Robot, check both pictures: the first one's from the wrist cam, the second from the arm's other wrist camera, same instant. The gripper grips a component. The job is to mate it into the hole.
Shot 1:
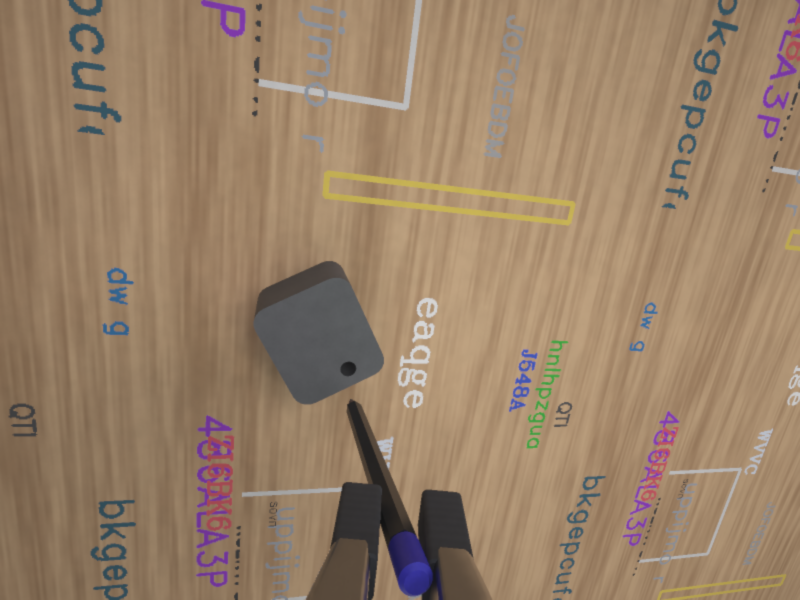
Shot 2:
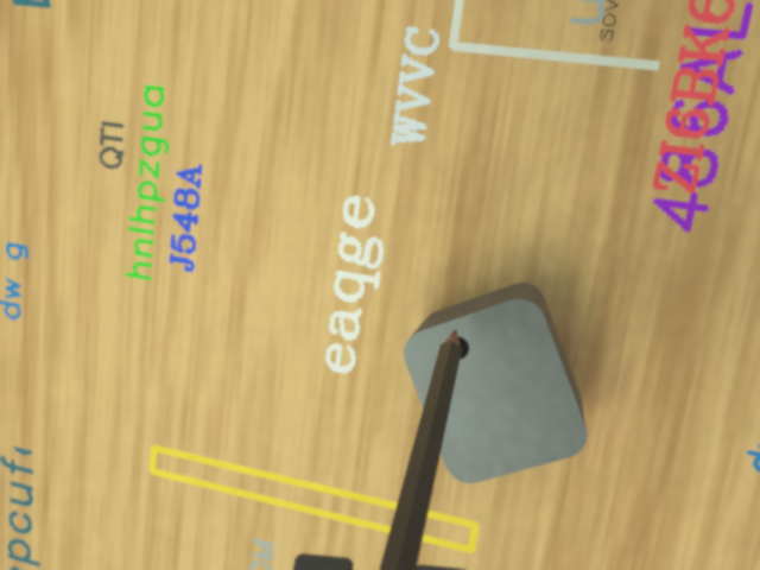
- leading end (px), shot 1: [350, 399]
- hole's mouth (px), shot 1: [348, 369]
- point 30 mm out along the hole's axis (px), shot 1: [357, 399]
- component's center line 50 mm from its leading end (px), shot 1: [364, 438]
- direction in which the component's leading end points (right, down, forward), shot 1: [-0.20, -0.07, 0.98]
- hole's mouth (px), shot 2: [457, 348]
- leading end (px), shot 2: [455, 330]
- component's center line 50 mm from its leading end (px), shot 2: [433, 421]
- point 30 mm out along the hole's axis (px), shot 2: [444, 373]
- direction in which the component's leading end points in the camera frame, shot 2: [0.20, -0.38, 0.90]
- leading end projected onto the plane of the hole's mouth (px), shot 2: [460, 320]
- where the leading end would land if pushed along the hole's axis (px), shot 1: [347, 385]
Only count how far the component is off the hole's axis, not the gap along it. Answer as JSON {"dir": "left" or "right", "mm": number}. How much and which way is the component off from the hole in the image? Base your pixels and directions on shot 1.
{"dir": "left", "mm": 2.8}
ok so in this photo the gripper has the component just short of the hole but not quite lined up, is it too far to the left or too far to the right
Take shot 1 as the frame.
too far to the left
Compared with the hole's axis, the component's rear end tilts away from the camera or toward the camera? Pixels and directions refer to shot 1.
toward
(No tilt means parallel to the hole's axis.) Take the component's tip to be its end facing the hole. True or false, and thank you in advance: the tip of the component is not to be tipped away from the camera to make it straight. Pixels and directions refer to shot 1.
True
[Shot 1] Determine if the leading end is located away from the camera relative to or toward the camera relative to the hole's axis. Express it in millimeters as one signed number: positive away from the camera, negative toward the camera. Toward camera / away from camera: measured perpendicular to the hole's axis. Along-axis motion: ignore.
8.7
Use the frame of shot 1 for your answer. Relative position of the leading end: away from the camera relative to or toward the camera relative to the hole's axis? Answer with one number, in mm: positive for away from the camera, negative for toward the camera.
8.7
